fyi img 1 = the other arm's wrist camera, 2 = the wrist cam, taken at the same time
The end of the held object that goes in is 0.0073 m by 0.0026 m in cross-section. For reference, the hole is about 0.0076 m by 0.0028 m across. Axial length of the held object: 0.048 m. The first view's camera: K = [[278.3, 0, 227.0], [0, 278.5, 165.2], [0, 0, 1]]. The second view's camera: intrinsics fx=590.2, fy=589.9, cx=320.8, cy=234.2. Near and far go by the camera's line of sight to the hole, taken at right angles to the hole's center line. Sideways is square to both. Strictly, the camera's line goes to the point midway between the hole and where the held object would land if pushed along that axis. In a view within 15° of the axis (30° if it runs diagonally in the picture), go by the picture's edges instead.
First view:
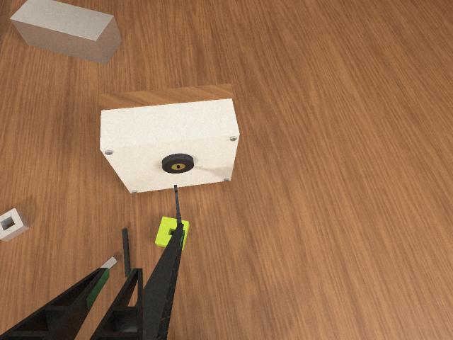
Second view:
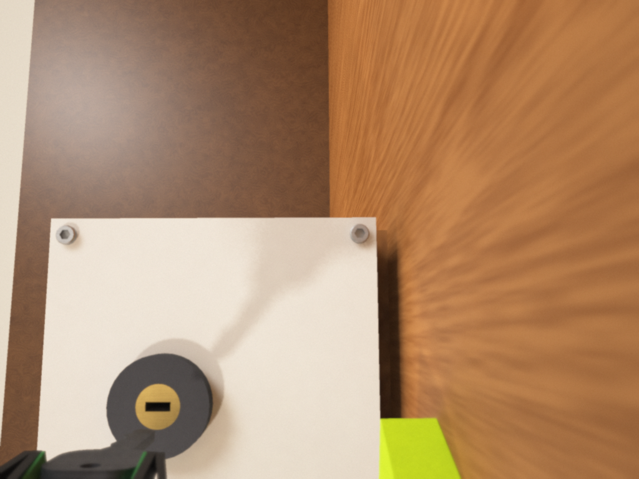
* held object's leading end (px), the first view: (175, 185)
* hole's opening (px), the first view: (178, 166)
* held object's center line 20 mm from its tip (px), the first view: (177, 205)
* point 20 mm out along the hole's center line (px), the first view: (180, 185)
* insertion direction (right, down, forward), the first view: [-0.17, -0.89, 0.43]
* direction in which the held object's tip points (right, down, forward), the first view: [-0.17, -0.91, 0.38]
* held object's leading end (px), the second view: (143, 434)
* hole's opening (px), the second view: (157, 406)
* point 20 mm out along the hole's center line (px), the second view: (138, 417)
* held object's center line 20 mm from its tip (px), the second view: (123, 449)
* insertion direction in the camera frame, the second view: [-0.01, 0.15, 0.99]
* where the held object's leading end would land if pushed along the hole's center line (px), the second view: (160, 422)
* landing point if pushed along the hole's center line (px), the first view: (173, 167)
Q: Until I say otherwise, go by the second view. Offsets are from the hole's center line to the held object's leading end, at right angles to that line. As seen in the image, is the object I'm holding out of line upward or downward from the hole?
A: downward
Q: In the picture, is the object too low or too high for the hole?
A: It's too low in the picture.
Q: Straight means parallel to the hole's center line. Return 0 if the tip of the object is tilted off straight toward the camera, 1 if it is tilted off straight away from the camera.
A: 1
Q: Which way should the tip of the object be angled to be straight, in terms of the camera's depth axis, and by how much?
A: Toward the camera, 2°
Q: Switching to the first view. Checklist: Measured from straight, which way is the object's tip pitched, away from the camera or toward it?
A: The tip is pitched 3° toward the camera.
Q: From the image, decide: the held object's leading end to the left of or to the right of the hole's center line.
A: left
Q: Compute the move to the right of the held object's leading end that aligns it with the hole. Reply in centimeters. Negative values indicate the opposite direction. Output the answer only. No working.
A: 0.45
